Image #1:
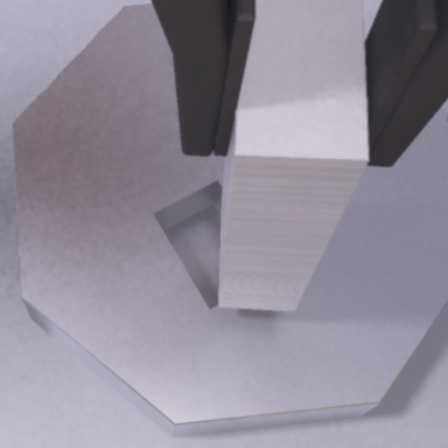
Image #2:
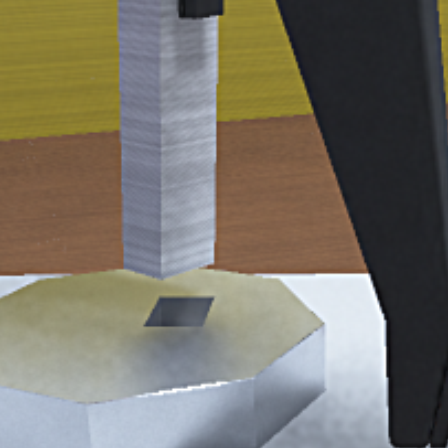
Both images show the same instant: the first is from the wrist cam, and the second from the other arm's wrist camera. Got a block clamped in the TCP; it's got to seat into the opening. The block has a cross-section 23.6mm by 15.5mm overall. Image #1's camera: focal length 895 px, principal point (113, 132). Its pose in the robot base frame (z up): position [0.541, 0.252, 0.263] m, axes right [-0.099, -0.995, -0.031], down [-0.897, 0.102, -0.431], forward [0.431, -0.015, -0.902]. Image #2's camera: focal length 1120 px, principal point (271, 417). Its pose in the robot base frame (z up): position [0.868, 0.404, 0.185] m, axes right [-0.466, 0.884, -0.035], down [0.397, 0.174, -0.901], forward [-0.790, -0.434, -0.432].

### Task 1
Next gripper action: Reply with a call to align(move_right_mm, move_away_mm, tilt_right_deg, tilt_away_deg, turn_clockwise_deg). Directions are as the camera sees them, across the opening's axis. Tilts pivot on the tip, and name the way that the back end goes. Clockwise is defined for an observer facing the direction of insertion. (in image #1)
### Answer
align(-9.6, 3.4, 2, 3, -33)
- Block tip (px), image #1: (256, 253)
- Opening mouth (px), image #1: (213, 242)
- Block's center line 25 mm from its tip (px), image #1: (265, 218)
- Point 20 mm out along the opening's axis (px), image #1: (220, 211)
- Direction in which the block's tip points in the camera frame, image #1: [0.08, 0.39, 0.92]
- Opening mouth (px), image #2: (180, 311)
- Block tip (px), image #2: (169, 265)
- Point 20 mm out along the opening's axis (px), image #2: (175, 246)
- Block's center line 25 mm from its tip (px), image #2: (169, 183)
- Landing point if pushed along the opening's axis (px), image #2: (172, 300)
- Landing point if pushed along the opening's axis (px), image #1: (251, 269)

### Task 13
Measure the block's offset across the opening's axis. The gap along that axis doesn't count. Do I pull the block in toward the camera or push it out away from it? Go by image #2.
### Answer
Pull it in toward the camera, 9.9 mm.
